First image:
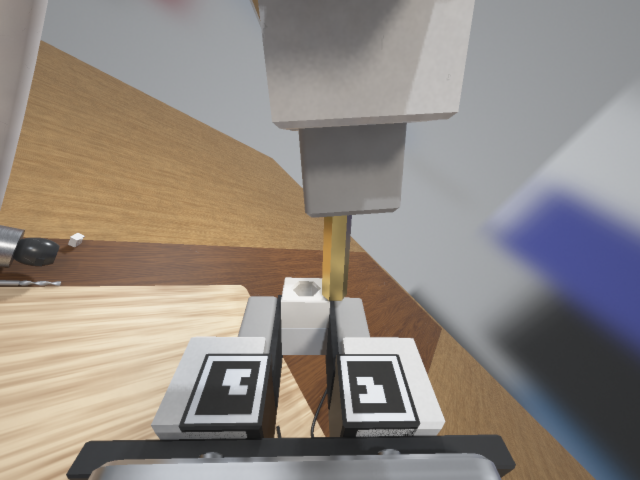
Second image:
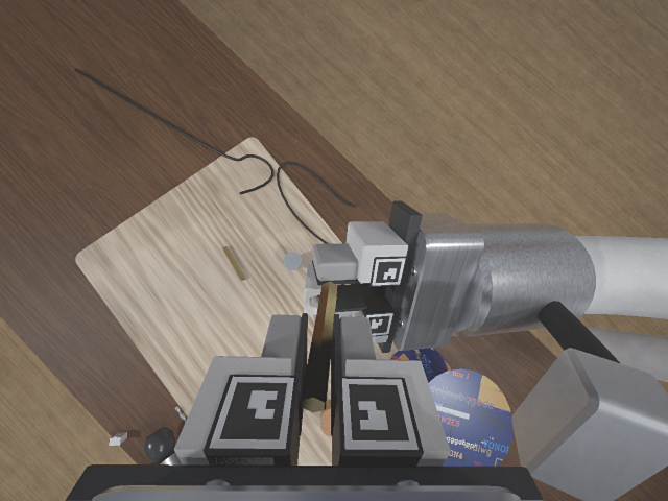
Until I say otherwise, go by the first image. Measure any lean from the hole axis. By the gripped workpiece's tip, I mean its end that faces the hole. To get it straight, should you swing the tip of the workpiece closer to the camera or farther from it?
farther
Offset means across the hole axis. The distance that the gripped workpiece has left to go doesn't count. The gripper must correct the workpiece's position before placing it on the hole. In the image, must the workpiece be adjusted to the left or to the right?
To the left
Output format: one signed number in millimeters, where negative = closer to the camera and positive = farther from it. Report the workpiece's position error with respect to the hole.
-4
